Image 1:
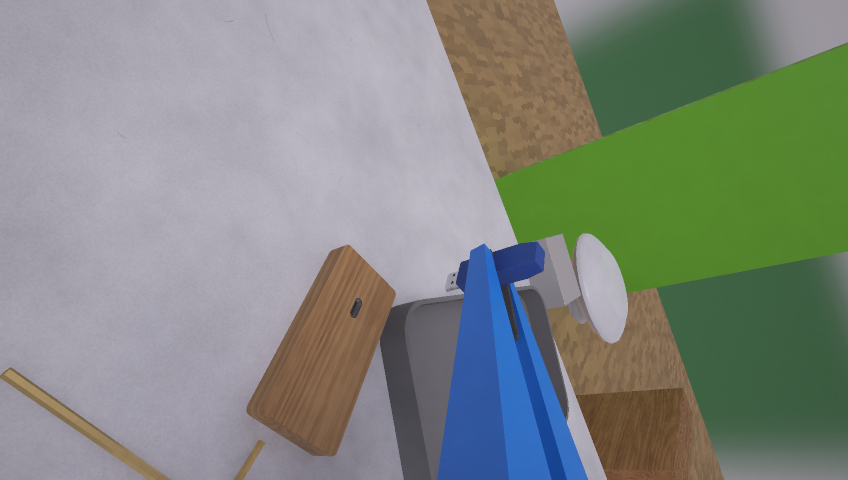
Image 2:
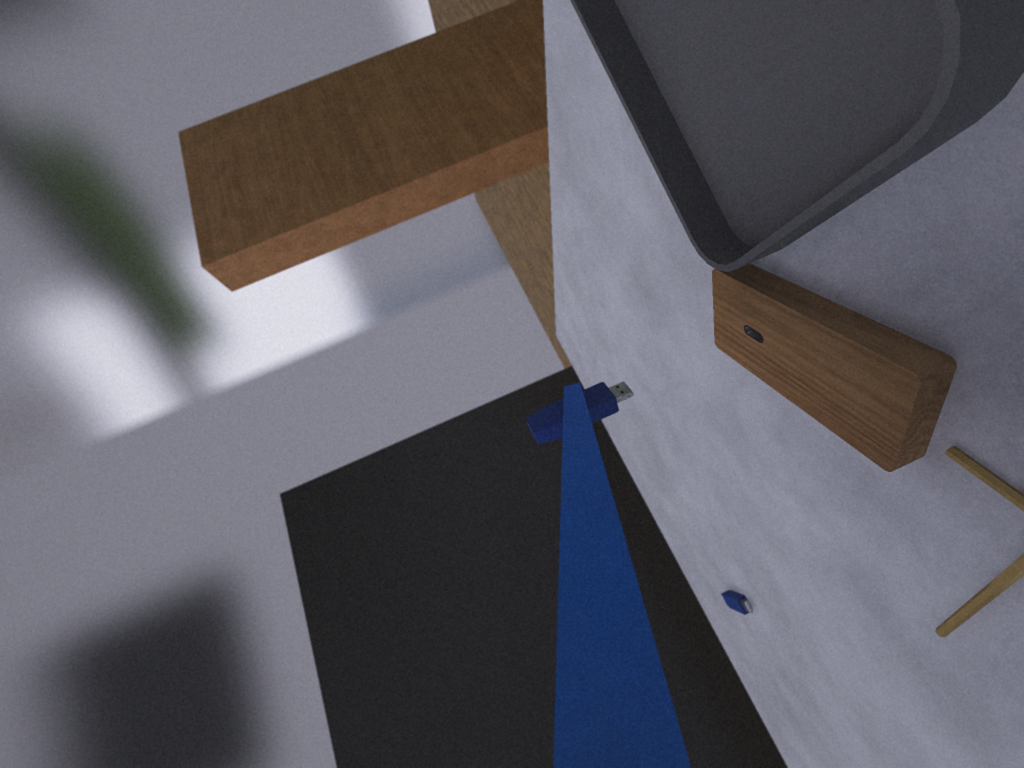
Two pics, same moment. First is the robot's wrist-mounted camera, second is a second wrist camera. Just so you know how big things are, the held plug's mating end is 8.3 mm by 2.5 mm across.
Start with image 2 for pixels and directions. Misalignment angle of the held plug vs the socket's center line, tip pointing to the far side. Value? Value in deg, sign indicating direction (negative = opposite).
-1
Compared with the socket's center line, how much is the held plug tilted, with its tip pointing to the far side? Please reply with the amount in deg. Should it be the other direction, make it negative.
-1
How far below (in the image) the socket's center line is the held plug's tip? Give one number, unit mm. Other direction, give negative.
-0.4
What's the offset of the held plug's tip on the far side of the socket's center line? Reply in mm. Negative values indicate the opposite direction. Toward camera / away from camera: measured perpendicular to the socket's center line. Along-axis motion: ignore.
0.7
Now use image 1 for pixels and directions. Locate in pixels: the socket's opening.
(356, 307)
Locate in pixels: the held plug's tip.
(448, 282)
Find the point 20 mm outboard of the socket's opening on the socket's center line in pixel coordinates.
(389, 299)
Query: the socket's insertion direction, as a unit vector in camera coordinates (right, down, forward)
[-0.78, 0.26, 0.57]
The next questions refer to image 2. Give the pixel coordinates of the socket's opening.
(753, 333)
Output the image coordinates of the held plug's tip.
(628, 388)
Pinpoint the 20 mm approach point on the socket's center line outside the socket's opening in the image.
(705, 355)
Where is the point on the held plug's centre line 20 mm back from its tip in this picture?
(578, 410)
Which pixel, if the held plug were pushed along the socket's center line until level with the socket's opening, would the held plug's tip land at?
(751, 333)
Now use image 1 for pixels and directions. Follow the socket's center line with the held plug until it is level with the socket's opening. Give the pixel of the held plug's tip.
(356, 306)
